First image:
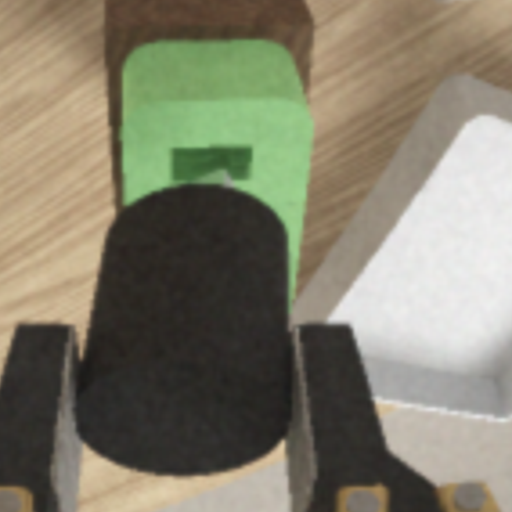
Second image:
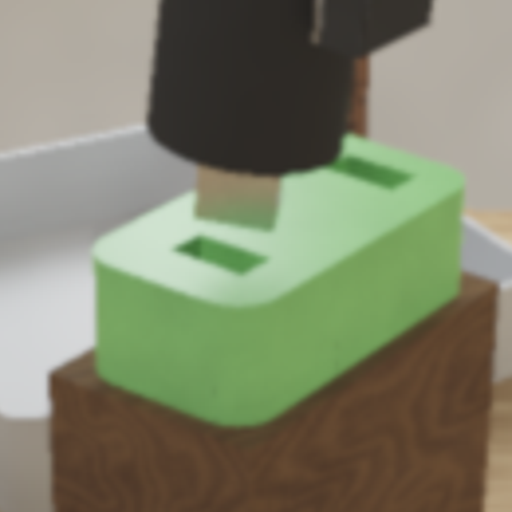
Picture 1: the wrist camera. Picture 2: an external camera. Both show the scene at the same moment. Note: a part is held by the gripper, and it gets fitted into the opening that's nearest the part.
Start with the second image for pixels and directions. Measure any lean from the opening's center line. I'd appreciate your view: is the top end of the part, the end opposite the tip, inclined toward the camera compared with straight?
Yes
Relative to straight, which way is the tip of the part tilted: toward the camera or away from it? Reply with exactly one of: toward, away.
away
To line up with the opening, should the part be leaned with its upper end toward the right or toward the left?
Its upper end should be leaned toward the left.
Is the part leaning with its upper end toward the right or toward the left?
Its upper end is leaning toward the right.
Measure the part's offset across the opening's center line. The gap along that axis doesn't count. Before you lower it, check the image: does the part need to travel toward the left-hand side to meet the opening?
Yes
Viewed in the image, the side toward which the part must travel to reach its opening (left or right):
Left
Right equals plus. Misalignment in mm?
2.9 mm
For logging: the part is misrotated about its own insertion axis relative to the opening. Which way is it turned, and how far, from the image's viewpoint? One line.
counterclockwise 28 degrees
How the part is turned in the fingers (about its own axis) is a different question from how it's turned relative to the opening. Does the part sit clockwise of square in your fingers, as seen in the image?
No
